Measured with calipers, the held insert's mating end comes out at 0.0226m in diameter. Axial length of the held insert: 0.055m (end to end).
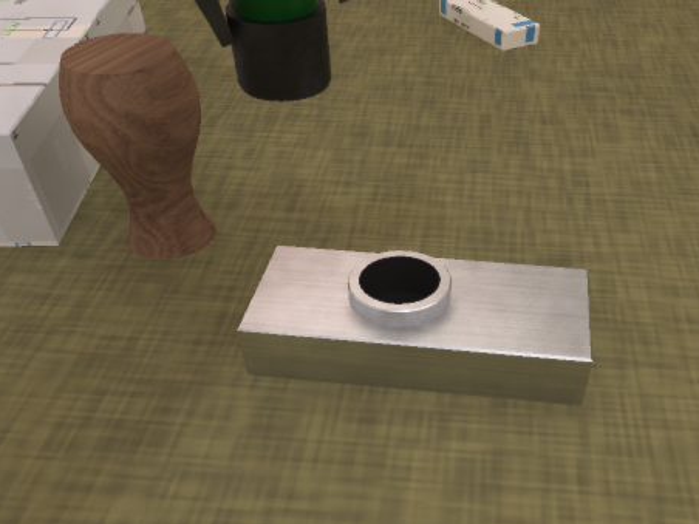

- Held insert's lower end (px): (285, 82)
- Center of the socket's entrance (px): (399, 279)
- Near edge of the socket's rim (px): (403, 304)
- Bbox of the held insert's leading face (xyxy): [241, 65, 329, 101]
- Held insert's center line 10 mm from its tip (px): (279, 36)
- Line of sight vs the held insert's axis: 69 degrees
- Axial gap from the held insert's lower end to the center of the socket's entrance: 52.3 mm
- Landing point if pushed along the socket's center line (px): (310, 267)
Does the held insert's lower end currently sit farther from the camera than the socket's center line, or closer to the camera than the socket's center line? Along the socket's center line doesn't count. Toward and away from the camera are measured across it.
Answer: Farther
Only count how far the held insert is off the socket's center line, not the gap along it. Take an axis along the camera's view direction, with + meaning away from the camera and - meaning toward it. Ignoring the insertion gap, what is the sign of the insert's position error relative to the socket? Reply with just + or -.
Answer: +
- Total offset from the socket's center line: 27.6 mm
